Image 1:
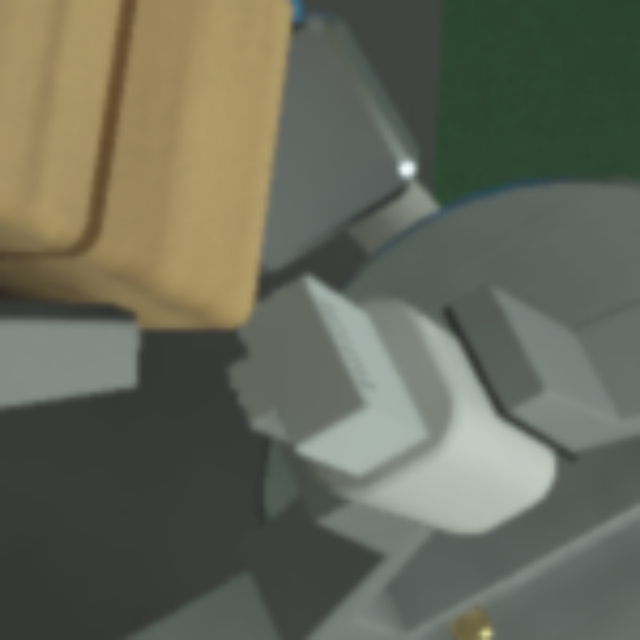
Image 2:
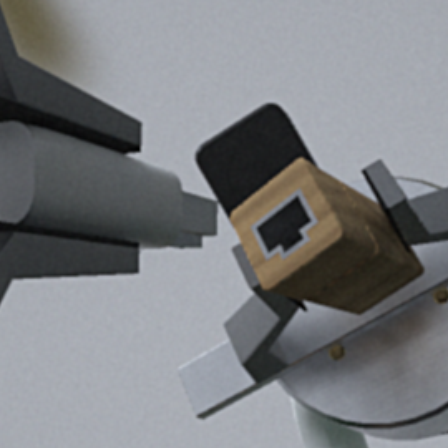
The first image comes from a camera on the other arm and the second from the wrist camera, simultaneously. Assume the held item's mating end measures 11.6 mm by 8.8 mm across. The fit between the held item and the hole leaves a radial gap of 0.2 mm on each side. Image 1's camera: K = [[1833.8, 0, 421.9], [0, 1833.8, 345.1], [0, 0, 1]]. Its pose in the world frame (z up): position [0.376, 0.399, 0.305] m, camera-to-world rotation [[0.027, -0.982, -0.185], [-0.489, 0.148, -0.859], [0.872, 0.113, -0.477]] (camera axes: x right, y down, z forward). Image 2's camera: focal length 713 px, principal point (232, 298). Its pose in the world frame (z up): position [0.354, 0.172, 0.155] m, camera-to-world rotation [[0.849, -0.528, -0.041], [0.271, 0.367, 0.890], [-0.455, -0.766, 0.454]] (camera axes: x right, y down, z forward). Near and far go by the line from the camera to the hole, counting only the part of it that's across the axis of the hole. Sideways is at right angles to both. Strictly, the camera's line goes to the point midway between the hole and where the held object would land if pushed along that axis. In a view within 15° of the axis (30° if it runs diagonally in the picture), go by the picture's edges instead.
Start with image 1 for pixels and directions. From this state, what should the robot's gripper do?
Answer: Swing the held item's rear end 9.5° towards the camera, pivoting on its tip. Roll it 32.8° counterclockwise, as seen from its rear end. Shift the held item 6.8 mm up in the image and 3.8 mm away from the camera. Then slide it straight in.
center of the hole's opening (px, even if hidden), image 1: (133, 165)
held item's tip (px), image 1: (299, 361)
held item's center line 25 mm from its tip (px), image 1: (401, 413)
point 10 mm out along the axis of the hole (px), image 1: (216, 211)
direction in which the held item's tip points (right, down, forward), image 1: [-0.29, -0.19, -0.94]
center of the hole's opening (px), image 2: (283, 224)
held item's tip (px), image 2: (192, 219)
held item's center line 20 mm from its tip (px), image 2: (130, 206)
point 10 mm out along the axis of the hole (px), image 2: (257, 214)
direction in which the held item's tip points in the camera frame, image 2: [0.47, 0.02, 0.88]
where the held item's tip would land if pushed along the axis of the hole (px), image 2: (254, 242)
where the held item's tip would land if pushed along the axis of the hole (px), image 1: (126, 281)
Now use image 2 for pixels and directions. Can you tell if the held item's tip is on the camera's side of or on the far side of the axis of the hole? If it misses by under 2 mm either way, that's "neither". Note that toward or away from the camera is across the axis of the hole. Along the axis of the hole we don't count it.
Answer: far side
